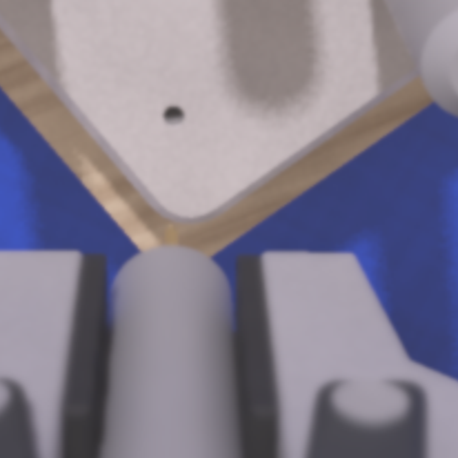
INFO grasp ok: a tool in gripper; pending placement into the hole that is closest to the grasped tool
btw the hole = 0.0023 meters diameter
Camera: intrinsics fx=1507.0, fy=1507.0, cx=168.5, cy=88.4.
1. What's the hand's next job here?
It's lined up and straight, so slide it straight in.
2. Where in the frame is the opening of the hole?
(173, 116)
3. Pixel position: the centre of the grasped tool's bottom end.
(171, 225)
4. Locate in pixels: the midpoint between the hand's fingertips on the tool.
(171, 327)
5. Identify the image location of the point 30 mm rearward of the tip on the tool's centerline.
(170, 394)
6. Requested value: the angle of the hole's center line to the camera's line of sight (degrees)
20 degrees
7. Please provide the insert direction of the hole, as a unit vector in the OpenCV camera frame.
[0.00, -0.33, 0.94]
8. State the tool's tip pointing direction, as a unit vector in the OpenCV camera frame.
[0.00, -0.33, 0.94]
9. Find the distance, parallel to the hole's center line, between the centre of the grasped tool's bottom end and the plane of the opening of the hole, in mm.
29.3 mm
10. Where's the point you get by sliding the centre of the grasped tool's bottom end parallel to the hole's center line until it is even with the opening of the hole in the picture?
(172, 116)
